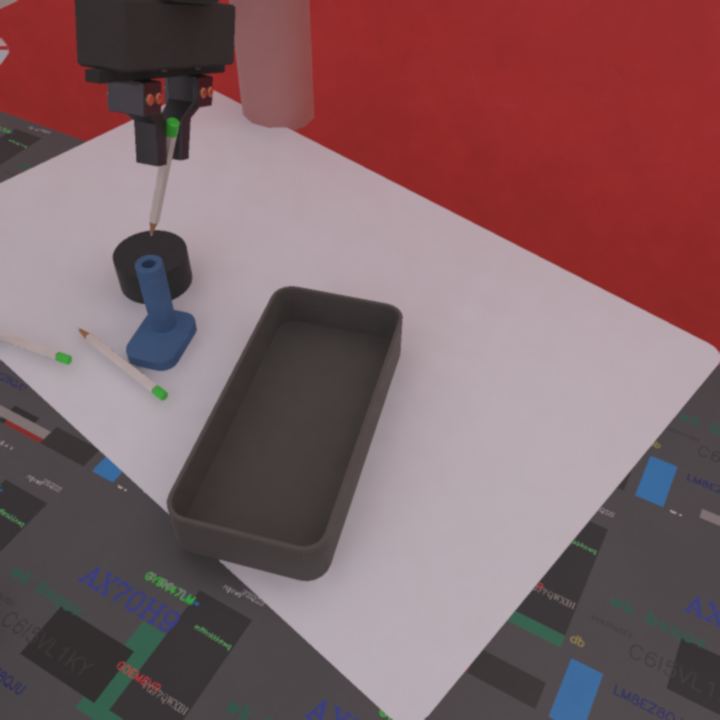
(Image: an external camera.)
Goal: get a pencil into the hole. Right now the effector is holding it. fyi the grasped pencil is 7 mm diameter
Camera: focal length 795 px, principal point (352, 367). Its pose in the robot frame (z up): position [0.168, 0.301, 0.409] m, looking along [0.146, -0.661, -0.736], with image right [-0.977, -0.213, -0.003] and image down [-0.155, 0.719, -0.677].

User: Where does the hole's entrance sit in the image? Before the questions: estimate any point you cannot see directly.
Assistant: (148, 263)

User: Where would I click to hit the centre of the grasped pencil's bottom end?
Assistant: (151, 235)

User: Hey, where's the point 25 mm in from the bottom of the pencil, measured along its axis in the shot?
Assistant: (155, 210)

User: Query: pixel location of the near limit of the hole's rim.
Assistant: (149, 267)

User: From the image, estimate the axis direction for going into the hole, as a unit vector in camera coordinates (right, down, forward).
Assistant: [0.00, 0.68, 0.74]

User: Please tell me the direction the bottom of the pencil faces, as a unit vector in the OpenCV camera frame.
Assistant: [-0.33, 0.50, 0.80]

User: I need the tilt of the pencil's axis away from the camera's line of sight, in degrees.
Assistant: 40.2

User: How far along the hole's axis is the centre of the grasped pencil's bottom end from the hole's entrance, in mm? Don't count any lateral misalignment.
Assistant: 16.5 mm

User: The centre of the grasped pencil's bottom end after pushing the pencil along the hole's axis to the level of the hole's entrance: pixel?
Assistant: (155, 255)

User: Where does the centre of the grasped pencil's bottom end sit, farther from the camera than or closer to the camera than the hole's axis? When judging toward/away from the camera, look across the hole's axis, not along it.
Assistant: farther

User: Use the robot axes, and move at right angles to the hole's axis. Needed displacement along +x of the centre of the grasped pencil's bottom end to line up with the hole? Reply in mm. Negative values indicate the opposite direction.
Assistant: +1.3

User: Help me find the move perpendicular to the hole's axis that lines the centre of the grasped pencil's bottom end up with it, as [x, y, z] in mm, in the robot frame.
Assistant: [1.3, 9.0, 0.0]

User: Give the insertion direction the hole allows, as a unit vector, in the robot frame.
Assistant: [0.00, 0.00, -1.00]

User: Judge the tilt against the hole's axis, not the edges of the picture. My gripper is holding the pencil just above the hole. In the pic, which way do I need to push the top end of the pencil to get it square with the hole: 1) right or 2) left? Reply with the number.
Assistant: 2

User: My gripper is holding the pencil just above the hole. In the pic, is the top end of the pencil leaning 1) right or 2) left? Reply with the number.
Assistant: 1

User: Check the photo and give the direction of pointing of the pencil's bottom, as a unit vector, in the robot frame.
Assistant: [0.36, -0.10, -0.93]

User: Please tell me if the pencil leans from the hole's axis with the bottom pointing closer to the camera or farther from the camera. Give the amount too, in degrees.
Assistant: 15.9° farther

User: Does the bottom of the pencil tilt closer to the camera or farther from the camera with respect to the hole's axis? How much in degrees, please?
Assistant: 15.9° farther
